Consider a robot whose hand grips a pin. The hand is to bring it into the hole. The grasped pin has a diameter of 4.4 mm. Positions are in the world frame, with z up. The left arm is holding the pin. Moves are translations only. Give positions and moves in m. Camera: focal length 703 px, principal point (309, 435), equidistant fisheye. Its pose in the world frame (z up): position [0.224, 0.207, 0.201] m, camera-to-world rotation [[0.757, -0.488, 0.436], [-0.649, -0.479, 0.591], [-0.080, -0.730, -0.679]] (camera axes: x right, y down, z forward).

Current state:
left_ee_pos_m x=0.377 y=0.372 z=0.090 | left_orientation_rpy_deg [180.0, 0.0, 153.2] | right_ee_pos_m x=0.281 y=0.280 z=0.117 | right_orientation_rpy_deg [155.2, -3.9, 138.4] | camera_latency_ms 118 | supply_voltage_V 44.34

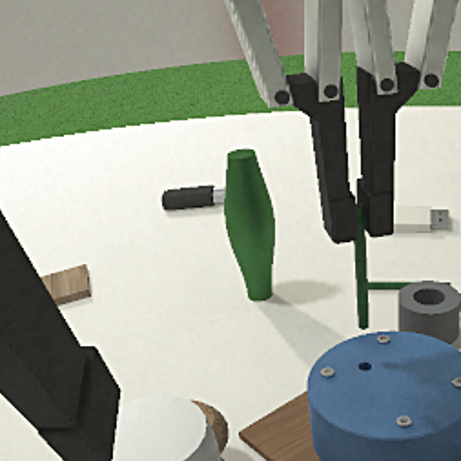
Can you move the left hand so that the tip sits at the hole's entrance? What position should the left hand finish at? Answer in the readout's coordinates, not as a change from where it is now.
x=0.376 y=0.371 z=0.072
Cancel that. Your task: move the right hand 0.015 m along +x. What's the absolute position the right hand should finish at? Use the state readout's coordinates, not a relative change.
x=0.296 y=0.280 z=0.117
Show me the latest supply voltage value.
44.34 V
